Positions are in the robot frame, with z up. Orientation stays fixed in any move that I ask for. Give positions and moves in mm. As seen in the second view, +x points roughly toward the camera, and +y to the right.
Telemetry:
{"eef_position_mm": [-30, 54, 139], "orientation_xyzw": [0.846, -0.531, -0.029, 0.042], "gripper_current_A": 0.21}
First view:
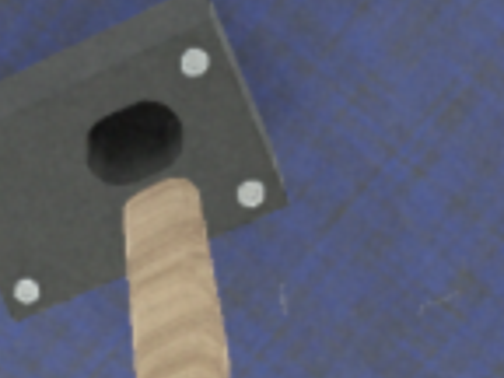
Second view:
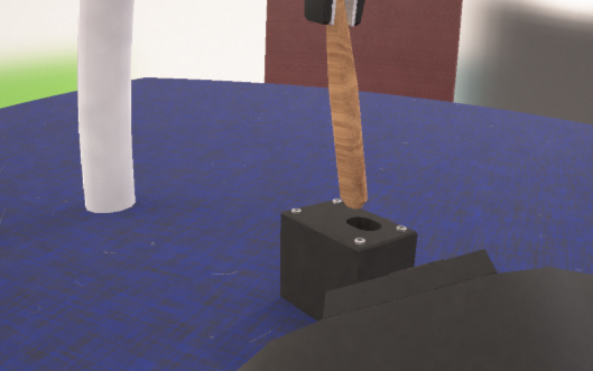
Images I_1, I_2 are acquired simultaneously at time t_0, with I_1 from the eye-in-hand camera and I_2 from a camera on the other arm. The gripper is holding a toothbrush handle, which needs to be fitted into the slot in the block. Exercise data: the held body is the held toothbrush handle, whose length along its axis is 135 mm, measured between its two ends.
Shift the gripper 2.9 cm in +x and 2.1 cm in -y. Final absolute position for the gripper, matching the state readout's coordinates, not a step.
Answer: [-1, 33, 139]
